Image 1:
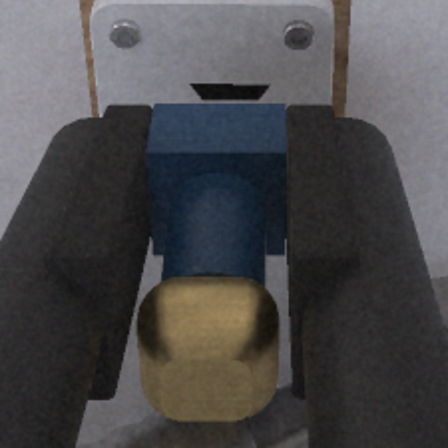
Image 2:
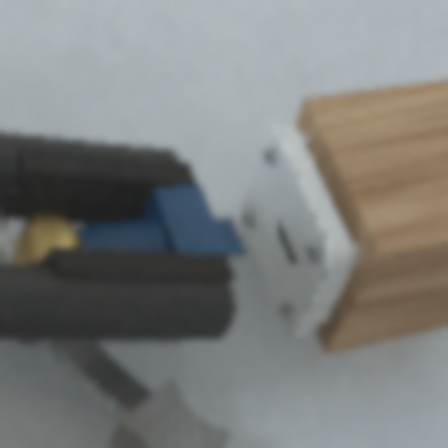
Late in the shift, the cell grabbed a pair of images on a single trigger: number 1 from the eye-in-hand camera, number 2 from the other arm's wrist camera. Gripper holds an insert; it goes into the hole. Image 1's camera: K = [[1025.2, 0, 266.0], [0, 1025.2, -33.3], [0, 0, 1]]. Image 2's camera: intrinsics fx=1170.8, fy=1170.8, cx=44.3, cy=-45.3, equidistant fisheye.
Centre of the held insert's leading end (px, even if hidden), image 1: (223, 120)
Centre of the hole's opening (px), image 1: (230, 92)
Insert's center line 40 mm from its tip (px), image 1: (209, 334)
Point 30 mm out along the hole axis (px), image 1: (220, 234)
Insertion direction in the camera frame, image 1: [0.01, -0.52, 0.85]
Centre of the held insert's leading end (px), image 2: (238, 238)
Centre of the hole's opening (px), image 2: (285, 243)
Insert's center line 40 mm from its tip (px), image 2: (56, 258)
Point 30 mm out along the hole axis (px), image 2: (155, 264)
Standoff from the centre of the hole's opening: 12.2 mm
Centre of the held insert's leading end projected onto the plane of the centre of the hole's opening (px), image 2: (290, 229)
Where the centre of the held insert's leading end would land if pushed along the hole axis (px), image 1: (227, 69)
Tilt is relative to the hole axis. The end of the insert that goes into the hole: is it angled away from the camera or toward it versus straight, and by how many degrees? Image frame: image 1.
Away from the camera, 4.2°
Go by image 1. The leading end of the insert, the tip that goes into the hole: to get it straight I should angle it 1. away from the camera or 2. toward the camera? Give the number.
2
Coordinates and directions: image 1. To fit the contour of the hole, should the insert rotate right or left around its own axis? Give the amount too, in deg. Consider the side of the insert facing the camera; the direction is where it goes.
0.0°
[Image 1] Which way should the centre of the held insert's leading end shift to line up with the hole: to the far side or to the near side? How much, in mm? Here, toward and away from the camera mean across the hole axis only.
Far side, 4.5 mm
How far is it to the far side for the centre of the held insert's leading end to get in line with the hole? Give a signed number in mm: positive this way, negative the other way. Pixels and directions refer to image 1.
4.5
